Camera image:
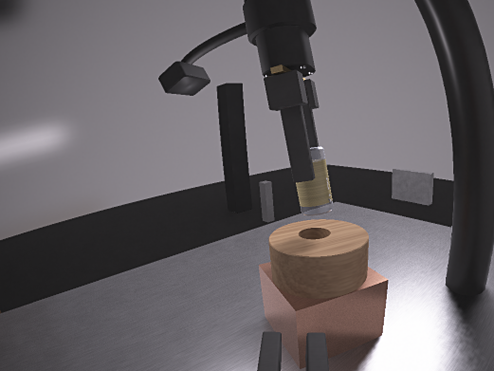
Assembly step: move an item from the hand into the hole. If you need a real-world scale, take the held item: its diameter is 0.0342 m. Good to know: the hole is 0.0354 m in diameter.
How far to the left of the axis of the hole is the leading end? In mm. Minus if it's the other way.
-4

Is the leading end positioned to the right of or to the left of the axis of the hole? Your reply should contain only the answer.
right

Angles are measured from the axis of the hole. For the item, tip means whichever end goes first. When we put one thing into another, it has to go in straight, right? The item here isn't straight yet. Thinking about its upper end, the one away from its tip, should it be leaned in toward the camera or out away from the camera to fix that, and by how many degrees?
In toward the camera, 3 degrees.

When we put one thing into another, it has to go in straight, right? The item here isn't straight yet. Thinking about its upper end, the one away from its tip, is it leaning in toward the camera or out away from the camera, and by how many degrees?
Out away from the camera, 3 degrees.

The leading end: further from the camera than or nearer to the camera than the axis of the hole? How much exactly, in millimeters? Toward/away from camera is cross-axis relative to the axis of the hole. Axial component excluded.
Can't tell exactly from this view: somewhere between 11 mm nearer and 2 mm further. I'd look again from closer, or from another side.

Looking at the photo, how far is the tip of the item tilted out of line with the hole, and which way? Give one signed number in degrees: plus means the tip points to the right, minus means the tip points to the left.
8°

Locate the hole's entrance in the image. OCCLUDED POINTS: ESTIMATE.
(314, 233)

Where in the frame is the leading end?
(317, 211)

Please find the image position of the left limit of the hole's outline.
(298, 233)

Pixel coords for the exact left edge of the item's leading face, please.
(303, 213)

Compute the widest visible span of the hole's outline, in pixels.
32

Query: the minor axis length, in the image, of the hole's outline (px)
12

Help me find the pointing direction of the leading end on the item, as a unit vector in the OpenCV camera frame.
[0.18, 0.95, 0.25]

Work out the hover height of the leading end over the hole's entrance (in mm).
25

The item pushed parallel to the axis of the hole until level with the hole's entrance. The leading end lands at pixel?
(318, 233)

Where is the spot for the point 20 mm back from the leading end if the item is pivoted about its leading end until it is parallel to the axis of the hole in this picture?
(317, 193)
